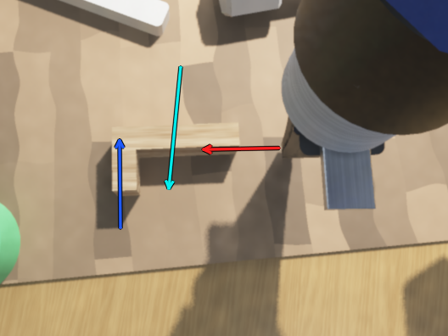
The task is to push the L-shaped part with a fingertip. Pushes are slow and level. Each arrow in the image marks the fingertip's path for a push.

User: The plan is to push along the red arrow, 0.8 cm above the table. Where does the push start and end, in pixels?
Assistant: From (278, 148) to (203, 149)

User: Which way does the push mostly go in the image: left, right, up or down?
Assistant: left

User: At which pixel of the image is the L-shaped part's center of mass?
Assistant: (164, 148)

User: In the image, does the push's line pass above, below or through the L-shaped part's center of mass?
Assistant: Through it

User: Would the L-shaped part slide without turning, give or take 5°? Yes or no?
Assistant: Yes
